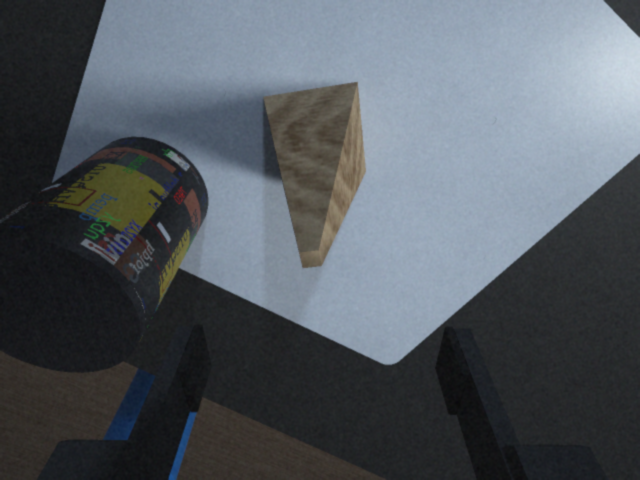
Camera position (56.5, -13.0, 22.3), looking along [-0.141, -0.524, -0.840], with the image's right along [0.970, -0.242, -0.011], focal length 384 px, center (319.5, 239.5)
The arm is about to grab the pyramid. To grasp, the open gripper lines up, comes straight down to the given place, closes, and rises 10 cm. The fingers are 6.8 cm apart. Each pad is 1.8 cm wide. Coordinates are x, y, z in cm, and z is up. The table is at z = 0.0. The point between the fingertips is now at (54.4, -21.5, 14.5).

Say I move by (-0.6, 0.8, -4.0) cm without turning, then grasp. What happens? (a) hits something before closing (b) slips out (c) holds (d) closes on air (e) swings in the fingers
c
